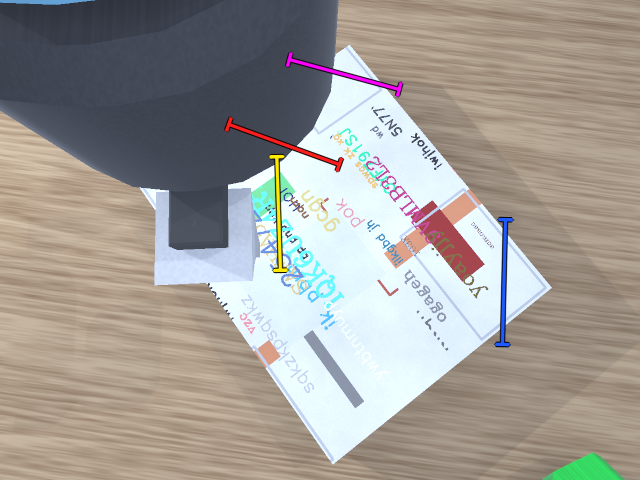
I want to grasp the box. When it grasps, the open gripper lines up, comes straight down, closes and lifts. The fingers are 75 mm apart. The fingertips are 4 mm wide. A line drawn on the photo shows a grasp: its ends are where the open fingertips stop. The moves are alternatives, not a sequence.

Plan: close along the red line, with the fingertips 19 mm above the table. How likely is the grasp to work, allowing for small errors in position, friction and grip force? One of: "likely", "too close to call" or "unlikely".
unlikely

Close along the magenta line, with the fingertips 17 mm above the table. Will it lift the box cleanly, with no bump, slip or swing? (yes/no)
no
